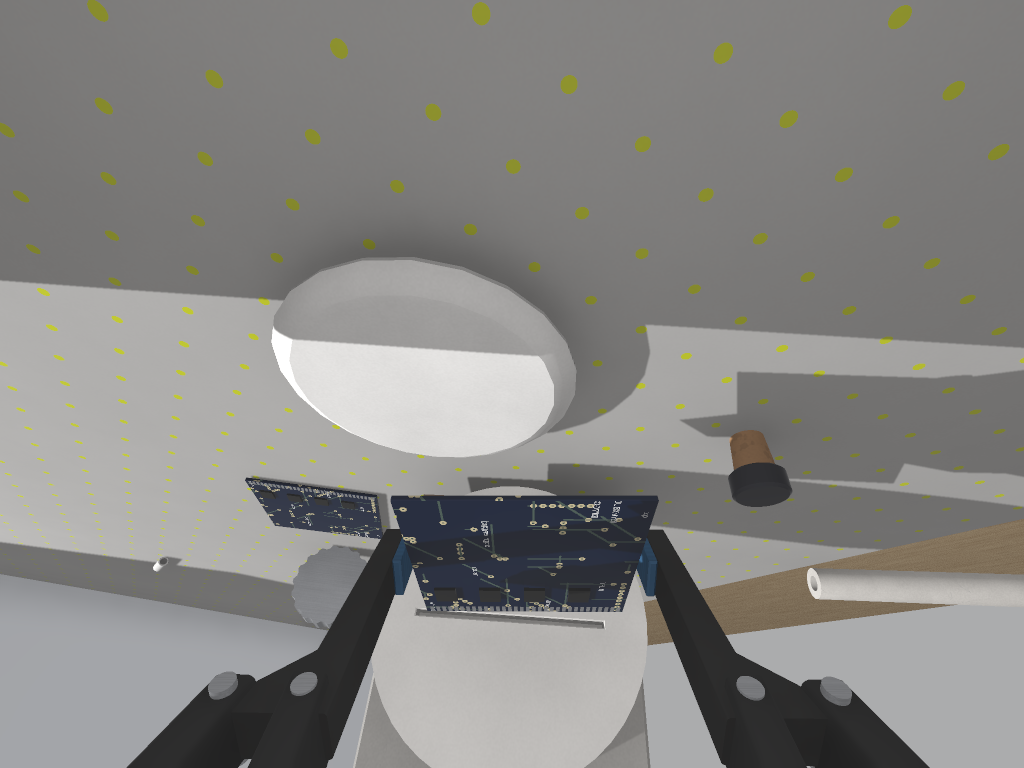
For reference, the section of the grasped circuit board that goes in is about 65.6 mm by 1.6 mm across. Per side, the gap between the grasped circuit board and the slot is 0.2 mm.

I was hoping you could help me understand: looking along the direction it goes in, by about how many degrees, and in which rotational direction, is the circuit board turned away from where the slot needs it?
3.5° counterclockwise

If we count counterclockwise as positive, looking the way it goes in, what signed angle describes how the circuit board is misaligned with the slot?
3.5°

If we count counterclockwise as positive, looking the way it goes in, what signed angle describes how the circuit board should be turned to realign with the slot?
-3.5°

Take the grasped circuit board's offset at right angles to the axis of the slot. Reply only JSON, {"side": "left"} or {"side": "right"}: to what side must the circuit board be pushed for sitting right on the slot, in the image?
{"side": "left"}

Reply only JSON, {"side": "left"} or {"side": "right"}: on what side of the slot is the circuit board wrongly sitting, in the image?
{"side": "right"}

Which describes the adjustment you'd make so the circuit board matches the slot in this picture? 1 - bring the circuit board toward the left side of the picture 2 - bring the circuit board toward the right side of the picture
1

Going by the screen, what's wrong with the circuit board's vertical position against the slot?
It's high

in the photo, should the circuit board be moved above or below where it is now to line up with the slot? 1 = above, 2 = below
2

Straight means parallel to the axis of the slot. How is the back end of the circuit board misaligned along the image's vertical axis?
Tilted up
